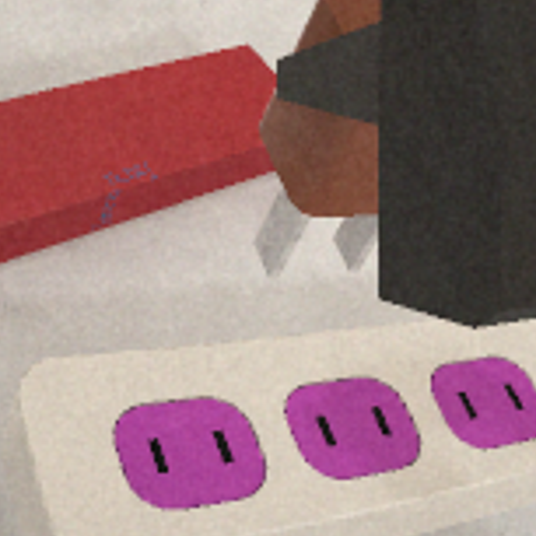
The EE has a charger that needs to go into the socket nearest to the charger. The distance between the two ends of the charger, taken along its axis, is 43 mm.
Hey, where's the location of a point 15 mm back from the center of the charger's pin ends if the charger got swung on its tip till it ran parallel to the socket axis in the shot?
(346, 186)
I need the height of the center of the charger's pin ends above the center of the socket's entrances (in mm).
57.0 mm
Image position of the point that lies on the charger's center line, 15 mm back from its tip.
(346, 186)
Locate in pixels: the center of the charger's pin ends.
(305, 258)
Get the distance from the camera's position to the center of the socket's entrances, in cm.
19.0 cm
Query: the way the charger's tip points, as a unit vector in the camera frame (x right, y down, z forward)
[-0.40, 0.71, 0.58]
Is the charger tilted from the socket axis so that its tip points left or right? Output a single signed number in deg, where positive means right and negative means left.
0.1
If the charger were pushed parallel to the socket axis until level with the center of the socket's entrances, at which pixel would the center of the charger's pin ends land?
(193, 456)
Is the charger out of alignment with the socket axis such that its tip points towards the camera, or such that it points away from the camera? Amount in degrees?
0.0°
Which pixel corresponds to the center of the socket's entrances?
(191, 451)
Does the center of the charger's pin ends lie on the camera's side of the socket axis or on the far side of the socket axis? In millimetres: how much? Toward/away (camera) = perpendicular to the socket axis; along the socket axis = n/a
camera's side, 0.8 mm
